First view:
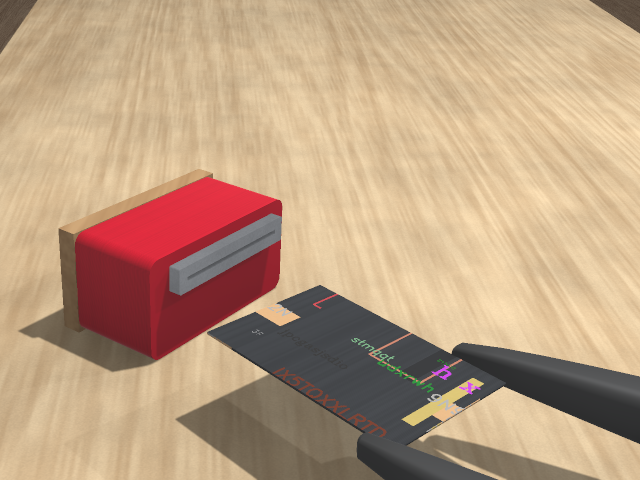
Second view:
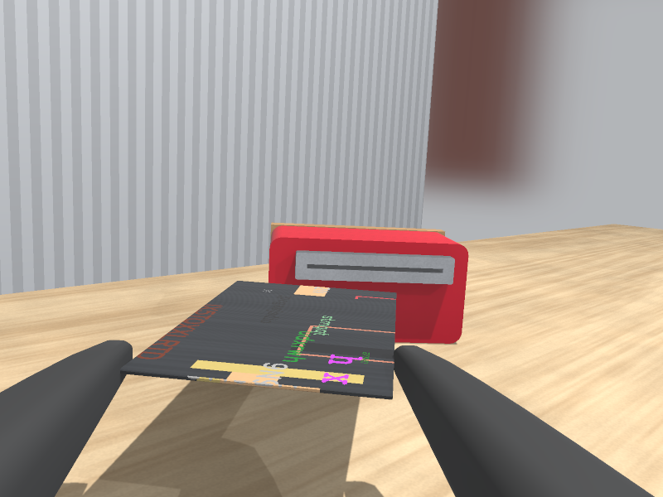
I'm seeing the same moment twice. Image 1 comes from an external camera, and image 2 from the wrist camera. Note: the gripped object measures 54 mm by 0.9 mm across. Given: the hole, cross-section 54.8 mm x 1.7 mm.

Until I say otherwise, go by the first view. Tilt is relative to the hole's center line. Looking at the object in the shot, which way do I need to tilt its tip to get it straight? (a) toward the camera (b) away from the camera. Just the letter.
a
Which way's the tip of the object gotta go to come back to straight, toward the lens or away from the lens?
Toward
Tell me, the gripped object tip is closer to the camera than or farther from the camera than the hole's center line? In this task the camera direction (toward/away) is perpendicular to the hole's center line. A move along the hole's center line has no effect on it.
closer
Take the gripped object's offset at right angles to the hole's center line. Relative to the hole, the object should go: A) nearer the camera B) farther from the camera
B
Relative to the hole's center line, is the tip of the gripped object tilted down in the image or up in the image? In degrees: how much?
up, 6 deg
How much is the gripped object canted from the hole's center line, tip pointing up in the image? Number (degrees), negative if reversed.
6
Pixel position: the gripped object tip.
(265, 308)
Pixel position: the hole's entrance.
(233, 253)
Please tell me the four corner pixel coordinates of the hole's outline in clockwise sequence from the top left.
(188, 276), (274, 230), (274, 233), (188, 280)
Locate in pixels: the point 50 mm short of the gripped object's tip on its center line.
(367, 366)
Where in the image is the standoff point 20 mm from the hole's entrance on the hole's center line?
(274, 268)
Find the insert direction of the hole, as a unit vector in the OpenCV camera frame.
[-0.83, -0.28, 0.48]
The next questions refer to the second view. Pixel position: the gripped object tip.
(315, 287)
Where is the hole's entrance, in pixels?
(375, 268)
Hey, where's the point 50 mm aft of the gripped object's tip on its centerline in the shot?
(287, 330)
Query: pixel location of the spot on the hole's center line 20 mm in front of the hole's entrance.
(384, 279)
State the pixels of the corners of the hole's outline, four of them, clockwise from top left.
(308, 264), (441, 268), (441, 273), (308, 268)
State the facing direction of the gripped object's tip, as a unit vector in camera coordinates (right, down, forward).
[0.12, -0.15, 0.98]
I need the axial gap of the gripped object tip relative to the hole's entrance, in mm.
35 mm
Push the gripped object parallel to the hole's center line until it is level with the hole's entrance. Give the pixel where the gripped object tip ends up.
(310, 267)
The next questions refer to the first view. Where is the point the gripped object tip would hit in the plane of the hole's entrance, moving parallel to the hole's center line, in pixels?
(190, 278)
